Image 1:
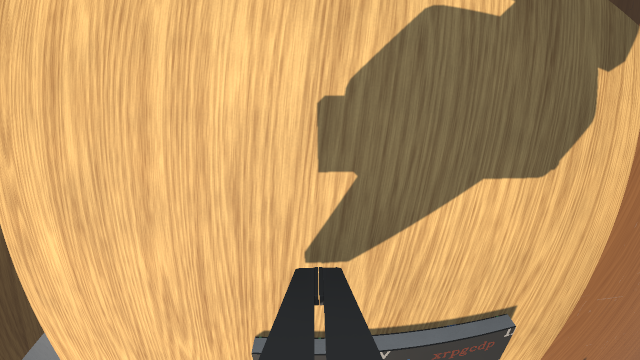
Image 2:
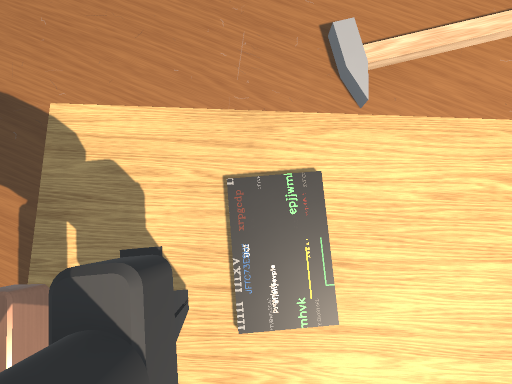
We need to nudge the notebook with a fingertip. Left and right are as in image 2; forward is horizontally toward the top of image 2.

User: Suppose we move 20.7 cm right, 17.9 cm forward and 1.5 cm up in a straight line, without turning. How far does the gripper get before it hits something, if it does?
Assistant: About 5.2 cm
